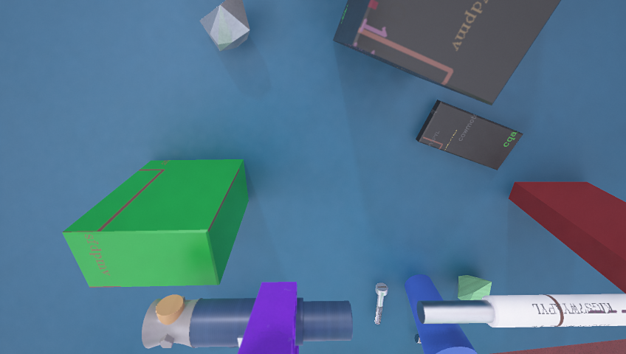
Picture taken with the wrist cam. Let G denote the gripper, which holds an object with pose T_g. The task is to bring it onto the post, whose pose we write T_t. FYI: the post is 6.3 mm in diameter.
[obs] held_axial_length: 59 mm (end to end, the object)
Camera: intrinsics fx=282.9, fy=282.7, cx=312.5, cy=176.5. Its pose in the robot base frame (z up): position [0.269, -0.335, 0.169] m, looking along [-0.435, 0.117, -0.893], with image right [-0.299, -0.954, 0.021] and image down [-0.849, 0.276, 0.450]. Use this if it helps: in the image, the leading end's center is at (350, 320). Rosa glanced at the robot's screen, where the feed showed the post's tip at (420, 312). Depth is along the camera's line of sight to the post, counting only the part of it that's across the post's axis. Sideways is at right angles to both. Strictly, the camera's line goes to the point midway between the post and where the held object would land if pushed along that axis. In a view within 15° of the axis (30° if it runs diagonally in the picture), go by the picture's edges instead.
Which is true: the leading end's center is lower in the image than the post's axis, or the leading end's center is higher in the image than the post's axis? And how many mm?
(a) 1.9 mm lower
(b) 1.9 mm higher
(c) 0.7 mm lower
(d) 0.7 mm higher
a
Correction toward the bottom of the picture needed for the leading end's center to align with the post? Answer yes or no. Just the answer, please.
no
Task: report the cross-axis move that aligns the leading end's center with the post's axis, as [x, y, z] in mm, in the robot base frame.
[3.4, -1.1, 0.3]
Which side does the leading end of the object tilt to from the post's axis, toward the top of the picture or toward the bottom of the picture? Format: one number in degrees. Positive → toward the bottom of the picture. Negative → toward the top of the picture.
0.0
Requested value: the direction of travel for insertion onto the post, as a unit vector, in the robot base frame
[-0.31, -0.95, 0.00]
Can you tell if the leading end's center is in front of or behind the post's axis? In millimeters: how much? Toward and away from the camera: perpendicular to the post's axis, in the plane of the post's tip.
behind, 3.0 mm
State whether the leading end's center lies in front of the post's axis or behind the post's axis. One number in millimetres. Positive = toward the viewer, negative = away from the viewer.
-3.0
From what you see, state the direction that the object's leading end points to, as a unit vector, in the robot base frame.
[-0.31, -0.95, 0.00]
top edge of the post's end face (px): (418, 300)
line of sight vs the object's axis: 82.2 degrees
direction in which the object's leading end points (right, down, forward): [1.00, 0.00, 0.02]
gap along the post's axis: 20.9 mm
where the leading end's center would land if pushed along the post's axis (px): (418, 319)
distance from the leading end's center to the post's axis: 3.6 mm
